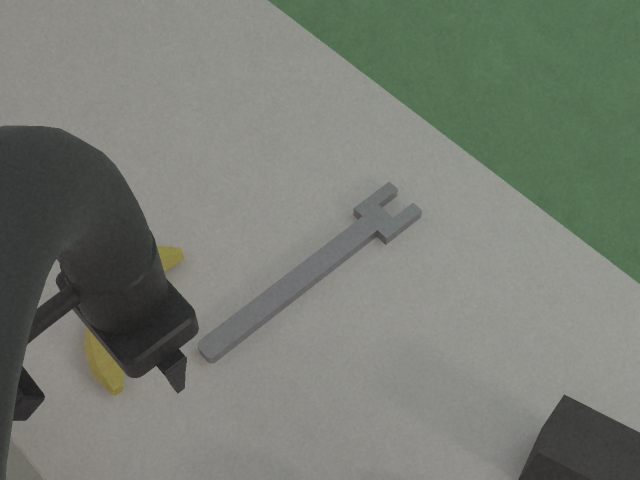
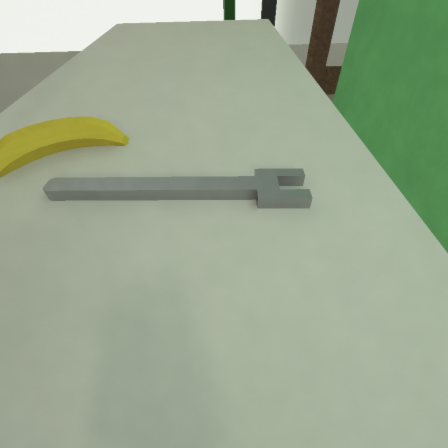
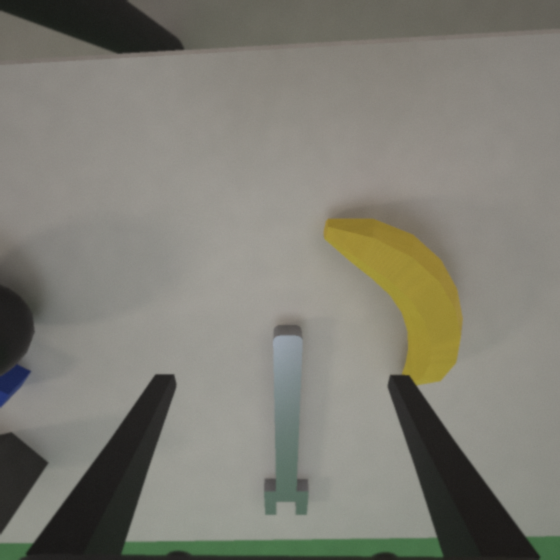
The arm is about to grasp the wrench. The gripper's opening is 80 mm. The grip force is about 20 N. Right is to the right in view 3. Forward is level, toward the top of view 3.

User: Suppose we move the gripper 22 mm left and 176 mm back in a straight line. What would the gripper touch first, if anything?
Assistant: Nothing
